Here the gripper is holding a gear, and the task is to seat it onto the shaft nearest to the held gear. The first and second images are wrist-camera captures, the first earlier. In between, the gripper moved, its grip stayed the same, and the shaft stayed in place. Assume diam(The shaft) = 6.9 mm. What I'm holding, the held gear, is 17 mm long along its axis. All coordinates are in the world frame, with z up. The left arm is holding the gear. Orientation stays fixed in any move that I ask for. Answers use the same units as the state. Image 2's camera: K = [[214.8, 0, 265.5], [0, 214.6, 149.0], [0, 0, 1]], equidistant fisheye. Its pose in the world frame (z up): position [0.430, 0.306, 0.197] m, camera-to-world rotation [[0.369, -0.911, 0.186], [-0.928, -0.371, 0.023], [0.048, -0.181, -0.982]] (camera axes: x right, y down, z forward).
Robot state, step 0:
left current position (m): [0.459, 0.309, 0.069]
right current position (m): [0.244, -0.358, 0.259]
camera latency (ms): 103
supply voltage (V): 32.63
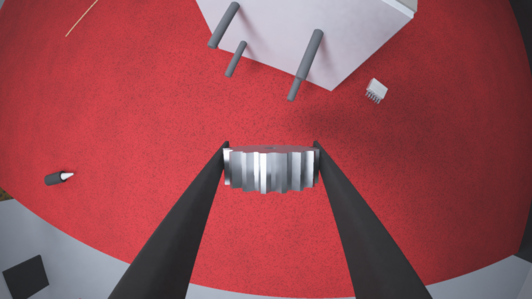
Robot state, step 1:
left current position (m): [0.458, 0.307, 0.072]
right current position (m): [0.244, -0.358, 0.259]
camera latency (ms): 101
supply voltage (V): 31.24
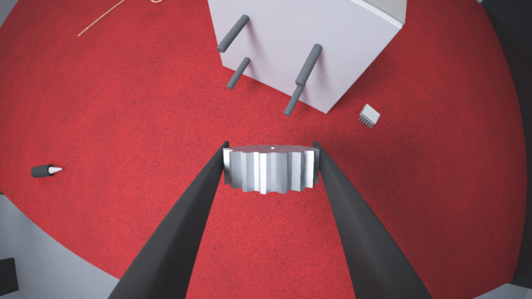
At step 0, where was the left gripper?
[0.459, 0.309, 0.069]

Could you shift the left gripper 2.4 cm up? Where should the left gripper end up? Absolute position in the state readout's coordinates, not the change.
[0.458, 0.307, 0.096]
